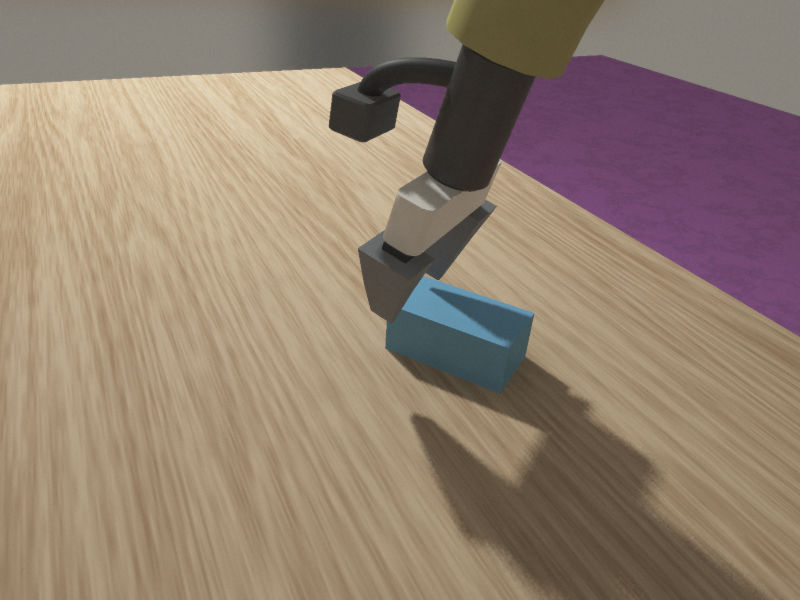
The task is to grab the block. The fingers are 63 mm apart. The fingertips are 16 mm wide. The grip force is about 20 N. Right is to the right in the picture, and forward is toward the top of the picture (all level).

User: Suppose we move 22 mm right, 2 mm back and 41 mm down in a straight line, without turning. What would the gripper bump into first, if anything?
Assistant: The block
